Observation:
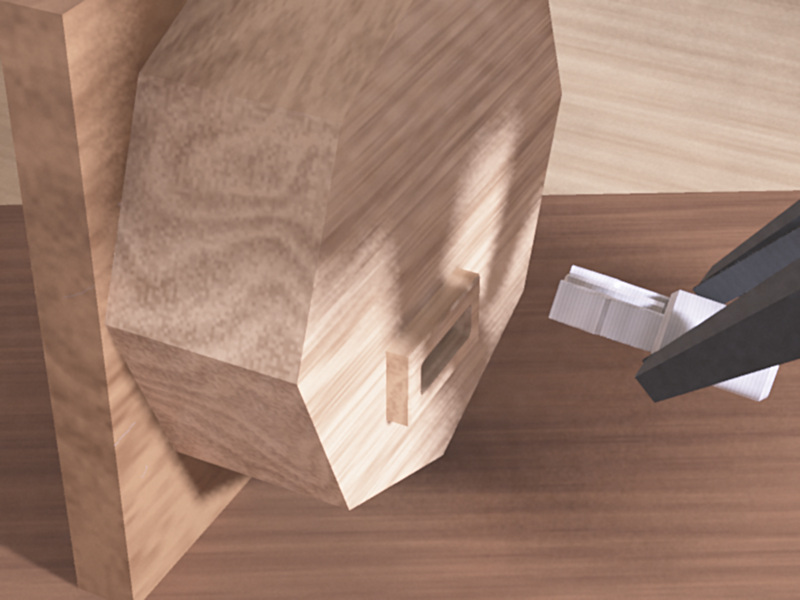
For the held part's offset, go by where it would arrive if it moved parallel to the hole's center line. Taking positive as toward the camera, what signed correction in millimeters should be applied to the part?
-10.7 mm
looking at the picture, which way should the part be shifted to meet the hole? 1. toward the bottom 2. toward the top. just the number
1
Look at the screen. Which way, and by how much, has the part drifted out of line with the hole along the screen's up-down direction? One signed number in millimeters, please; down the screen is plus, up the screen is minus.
-14.0 mm
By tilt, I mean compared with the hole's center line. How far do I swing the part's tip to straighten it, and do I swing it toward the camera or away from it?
13.0°, away from the camera
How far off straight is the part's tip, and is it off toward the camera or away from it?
13.0°, toward the camera
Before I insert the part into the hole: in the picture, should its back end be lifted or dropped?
Lifted
